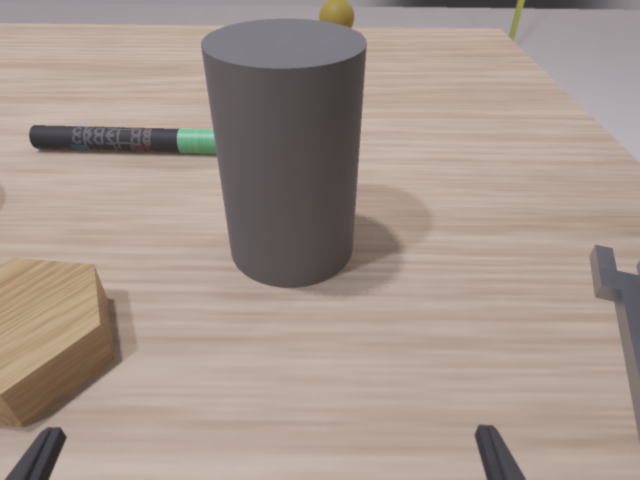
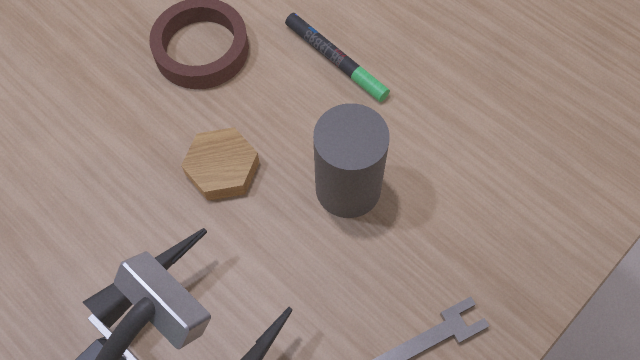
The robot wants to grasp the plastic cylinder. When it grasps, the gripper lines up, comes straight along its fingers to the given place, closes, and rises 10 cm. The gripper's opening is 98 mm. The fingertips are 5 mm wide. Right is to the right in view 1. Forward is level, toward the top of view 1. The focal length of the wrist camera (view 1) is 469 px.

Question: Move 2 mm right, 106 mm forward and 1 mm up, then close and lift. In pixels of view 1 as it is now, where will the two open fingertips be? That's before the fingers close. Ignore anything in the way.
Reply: (178, 186) and (415, 187)

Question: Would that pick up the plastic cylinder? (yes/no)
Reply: no

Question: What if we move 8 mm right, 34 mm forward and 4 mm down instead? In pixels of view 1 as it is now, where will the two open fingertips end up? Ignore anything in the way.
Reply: (145, 330) and (470, 329)

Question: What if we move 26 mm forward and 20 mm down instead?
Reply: (122, 385) and (439, 384)

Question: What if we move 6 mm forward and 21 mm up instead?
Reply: (43, 356) and (489, 354)

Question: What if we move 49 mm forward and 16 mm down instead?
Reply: (140, 320) and (428, 319)

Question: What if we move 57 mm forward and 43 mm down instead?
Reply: (163, 350) and (414, 350)

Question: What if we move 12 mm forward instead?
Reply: (83, 386) and (461, 384)

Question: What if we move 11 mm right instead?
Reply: (111, 430) and (521, 428)
